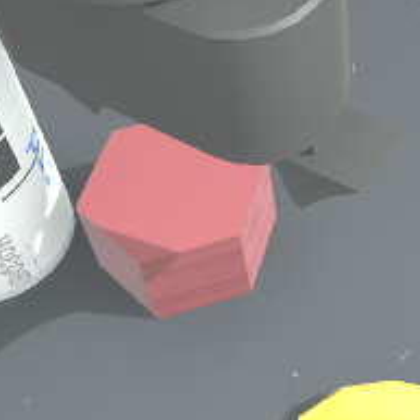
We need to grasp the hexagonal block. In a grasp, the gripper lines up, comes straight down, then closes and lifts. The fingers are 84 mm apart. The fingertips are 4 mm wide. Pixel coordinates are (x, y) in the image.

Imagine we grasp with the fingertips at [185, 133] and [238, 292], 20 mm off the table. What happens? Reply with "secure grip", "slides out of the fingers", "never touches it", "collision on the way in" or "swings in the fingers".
secure grip
